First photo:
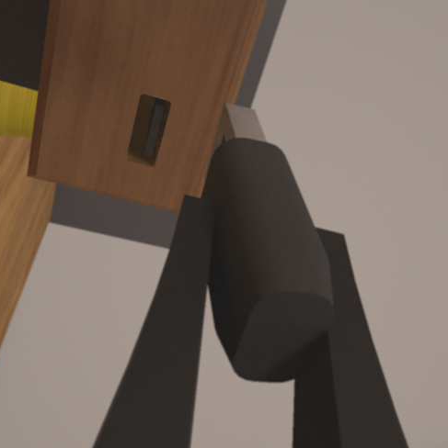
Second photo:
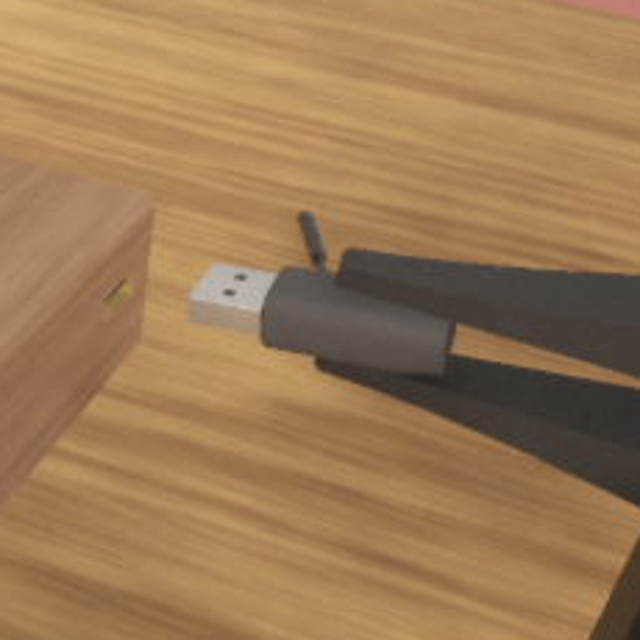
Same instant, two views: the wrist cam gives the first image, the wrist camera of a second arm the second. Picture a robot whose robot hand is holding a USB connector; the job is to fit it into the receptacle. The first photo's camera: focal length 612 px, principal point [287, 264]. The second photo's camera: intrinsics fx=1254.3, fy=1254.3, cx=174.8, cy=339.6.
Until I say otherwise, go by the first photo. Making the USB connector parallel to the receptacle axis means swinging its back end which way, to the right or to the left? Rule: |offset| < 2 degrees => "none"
left
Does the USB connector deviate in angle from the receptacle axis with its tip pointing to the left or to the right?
left
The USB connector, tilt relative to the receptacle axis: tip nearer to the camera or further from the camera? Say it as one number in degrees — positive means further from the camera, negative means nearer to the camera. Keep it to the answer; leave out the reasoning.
-1
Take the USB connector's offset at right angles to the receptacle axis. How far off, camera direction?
7.2 mm too close to the camera.
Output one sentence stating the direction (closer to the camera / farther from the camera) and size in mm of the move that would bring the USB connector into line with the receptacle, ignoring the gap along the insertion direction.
Move it 7.2 mm farther from the camera.
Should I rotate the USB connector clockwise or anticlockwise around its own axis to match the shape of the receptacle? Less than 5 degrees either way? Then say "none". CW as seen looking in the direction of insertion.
none
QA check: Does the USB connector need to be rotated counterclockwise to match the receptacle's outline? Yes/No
No
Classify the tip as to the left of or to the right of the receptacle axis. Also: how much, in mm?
right, 12.3 mm
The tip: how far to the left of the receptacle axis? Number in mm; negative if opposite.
-12.3
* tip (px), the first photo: [228, 144]
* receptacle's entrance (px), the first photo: [148, 131]
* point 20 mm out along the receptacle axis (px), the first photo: [137, 192]
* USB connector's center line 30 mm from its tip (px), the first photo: [265, 277]
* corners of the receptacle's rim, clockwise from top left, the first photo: [140, 92], [171, 102], [154, 167], [125, 160]
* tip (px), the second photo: [200, 291]
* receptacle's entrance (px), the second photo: [119, 295]
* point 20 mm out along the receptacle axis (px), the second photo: [229, 326]
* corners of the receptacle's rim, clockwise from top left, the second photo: [134, 267], [132, 292], [103, 324], [106, 298]
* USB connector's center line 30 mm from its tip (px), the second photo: [389, 326]
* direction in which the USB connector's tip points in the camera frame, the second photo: [-0.93, -0.19, 0.31]
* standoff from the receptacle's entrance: 16.9 mm
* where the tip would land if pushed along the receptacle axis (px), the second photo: [101, 263]
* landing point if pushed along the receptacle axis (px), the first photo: [225, 98]
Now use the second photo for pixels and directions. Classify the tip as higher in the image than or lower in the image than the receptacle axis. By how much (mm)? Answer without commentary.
higher, 4.2 mm
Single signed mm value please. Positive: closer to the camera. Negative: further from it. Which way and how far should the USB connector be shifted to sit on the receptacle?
-13.6
